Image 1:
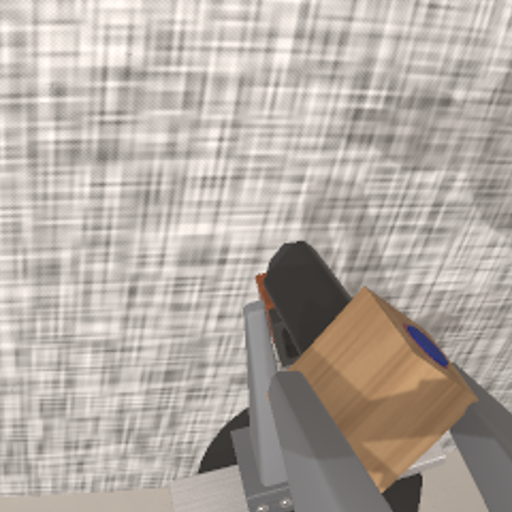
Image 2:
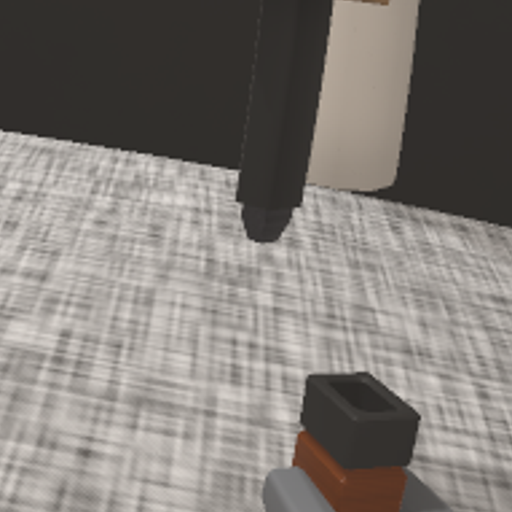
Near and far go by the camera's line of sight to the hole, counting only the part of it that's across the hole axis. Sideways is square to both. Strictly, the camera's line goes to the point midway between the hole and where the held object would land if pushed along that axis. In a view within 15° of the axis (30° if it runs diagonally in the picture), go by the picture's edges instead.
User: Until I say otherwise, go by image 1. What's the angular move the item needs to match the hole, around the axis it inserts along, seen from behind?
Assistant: 52.9 degrees counterclockwise
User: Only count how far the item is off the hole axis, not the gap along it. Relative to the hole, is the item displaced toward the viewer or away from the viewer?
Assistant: Toward the viewer
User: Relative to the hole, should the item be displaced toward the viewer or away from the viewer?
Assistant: Away from the viewer
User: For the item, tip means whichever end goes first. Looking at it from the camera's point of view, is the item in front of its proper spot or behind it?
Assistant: front
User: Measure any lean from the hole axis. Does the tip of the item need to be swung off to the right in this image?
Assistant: Yes.
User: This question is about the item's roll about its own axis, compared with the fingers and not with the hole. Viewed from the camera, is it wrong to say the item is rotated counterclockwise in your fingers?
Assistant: Yes
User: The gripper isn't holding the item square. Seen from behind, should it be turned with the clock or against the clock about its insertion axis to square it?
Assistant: It should be turned against the clock.
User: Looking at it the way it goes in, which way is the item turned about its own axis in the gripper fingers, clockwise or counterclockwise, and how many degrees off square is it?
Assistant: 31.8° clockwise
